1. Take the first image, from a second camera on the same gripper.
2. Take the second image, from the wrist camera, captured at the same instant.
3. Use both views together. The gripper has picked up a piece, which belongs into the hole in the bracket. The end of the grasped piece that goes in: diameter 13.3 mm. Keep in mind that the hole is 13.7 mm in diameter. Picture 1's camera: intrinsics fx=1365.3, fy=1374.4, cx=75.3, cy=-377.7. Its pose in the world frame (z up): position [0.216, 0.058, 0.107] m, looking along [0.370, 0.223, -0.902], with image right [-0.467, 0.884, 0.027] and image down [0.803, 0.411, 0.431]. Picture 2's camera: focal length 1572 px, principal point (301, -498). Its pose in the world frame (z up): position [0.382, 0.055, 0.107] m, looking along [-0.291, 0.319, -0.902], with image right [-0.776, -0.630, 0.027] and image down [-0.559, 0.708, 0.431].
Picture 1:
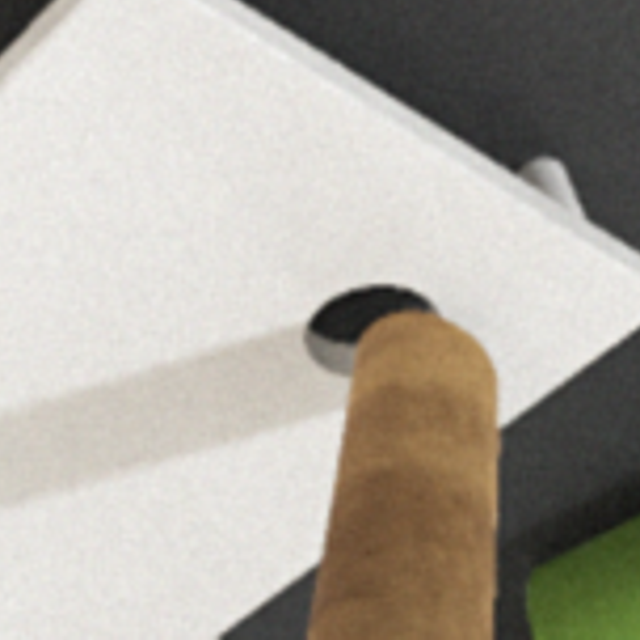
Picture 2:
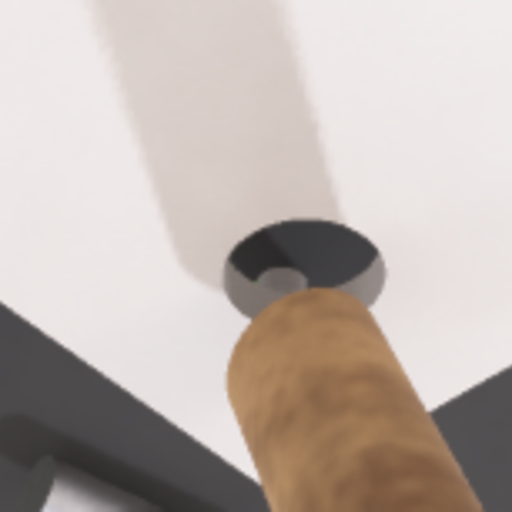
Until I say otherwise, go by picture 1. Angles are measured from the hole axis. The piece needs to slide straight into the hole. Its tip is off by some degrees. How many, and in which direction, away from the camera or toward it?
18.4 degrees, away from the camera.

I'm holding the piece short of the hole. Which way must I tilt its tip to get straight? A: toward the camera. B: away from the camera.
A

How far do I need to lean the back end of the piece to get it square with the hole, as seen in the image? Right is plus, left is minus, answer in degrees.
15.3°

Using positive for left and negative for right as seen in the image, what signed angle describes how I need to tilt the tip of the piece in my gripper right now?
15.3°

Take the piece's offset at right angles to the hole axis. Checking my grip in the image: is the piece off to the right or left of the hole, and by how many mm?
Right, 3.9 mm
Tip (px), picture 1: (426, 375)
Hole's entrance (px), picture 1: (373, 332)
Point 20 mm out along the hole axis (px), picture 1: (425, 545)
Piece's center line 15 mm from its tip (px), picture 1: (413, 502)
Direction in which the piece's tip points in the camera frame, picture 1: [0.31, -0.20, 0.93]
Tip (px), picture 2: (305, 365)
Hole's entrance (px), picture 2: (304, 276)
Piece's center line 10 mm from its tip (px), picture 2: (346, 451)
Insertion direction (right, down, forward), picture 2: [-0.03, -0.43, 0.90]
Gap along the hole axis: 5.1 mm
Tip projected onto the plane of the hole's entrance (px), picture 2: (303, 308)
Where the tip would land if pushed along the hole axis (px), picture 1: (412, 327)
